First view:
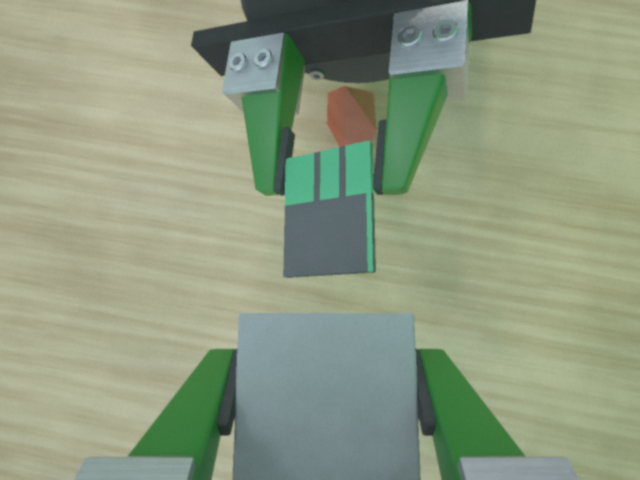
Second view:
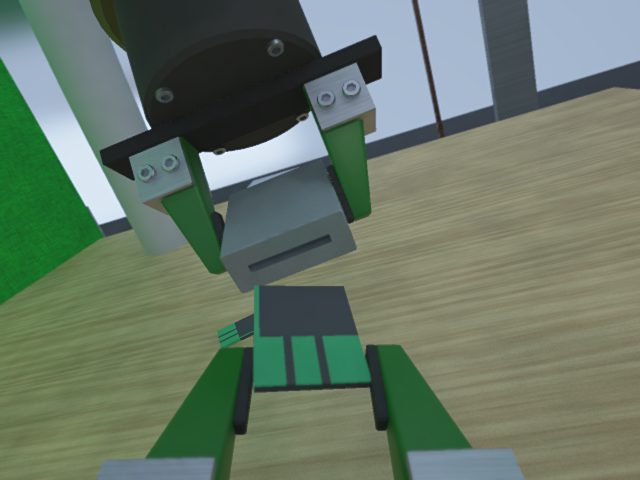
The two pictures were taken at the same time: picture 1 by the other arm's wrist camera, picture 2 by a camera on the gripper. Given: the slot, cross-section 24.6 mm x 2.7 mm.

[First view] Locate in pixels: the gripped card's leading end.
[327, 275]
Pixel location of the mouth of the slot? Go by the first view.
[326, 313]
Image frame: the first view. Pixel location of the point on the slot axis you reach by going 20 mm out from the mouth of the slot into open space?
[326, 225]
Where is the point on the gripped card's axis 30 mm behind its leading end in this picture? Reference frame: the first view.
[327, 158]
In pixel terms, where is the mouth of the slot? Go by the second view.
[289, 253]
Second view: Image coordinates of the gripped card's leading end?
[299, 288]
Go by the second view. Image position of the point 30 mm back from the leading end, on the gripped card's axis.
[312, 379]
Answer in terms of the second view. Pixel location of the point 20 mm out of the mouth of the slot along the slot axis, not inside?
[295, 298]
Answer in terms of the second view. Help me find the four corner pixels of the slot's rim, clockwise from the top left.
[247, 265], [329, 233], [332, 241], [251, 272]
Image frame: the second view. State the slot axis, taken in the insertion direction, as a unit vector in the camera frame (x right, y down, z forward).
[-0.14, -0.51, 0.85]
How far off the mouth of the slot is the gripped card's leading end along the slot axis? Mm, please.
9.1 mm
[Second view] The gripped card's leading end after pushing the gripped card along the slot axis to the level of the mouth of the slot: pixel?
[296, 269]
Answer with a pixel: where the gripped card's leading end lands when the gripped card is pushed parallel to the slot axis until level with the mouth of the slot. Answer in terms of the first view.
[327, 313]
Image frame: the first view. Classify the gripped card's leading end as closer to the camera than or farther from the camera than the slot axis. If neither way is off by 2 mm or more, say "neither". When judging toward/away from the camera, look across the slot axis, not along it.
Farther
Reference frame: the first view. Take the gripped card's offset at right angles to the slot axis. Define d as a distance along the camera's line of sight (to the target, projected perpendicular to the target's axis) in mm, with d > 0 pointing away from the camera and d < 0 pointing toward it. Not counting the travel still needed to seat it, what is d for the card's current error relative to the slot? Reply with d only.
5.7
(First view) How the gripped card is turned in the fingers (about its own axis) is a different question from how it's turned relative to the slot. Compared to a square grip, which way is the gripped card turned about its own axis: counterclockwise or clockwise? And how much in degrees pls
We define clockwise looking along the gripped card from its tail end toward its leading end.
Clockwise, 6.2°
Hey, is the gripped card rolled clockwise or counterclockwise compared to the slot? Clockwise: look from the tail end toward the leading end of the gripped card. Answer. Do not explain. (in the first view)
Clockwise
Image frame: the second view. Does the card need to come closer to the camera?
Yes.
